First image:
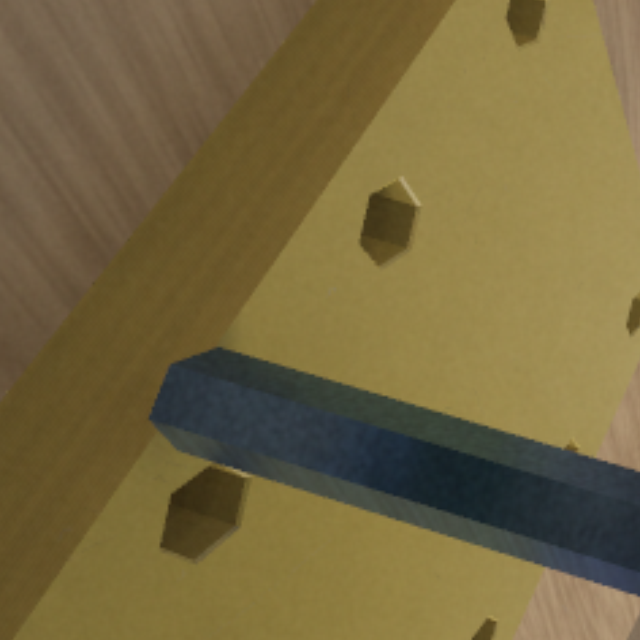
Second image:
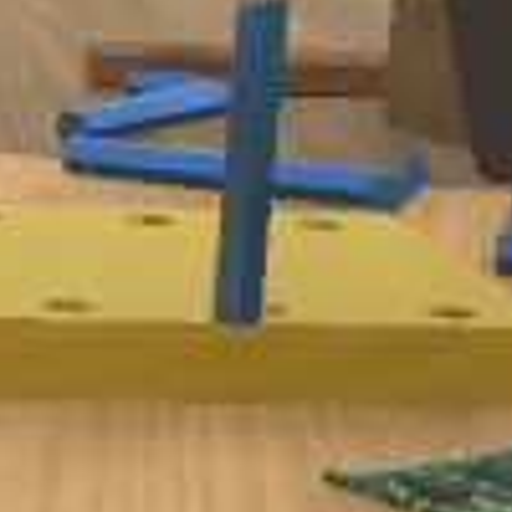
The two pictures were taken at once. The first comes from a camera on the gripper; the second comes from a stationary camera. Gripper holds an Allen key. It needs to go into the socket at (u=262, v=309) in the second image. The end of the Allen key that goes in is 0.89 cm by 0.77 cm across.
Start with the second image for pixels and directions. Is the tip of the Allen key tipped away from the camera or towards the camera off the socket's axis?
away
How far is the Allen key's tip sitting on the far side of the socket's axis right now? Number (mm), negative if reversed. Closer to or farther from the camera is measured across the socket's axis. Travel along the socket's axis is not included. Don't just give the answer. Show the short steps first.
The second image: tip at (235, 319), socket at (262, 309)
The first image: tip at (192, 396), socket at (207, 511)
Let g be the gap along the axis, d the offset away from the second image's camera, and s the offset to the right in the second image
s ≈ -4.2 mm
In the second image it looks -2.0 mm out along the axis: 0.98 g + 0.21 d = -2.0
In the first image it looks -5.0 mm out along the axis: 0.8 g + 0.55 d - 0.22 s = -5.0
Solving: g = 0.4 mm, d = -11.3 mm
So: -11.3
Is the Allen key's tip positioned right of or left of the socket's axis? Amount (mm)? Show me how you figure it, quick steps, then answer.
Tip at (235, 319), socket at (262, 309)
Gap along the axis ≈ 0.3 mm
Pushed straight in, it lands at (235, 321)
Its miss has a component of 26.2 px left
Scale that way ≈ 6.27 px/mm
Offset = 26.2 / 6.27 = 4.2 mm
So: left, 4.2 mm
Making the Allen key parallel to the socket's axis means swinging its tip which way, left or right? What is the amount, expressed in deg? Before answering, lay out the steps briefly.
Tip at (235, 319)
30 mm back along its center line: (252, 133)
If it were straight, that would be at (251, 132)
The difference has a component of 1.0 px right
At about 6.41 px/mm, that's 1.0 / 6.41 = 0.2 mm
Its back end leans asin(0.2 / 30) = 0° that way
So: 0°
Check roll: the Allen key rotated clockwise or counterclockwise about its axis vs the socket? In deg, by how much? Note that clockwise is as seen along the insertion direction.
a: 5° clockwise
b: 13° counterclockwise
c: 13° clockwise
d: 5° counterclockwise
c
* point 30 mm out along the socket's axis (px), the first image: (521, 616)
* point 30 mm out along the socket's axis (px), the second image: (278, 125)
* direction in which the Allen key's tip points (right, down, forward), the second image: [-0.08, 0.97, 0.25]
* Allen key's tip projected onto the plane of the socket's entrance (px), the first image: (190, 395)
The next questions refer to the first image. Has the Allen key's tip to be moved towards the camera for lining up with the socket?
no
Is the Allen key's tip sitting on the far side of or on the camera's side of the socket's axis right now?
camera's side
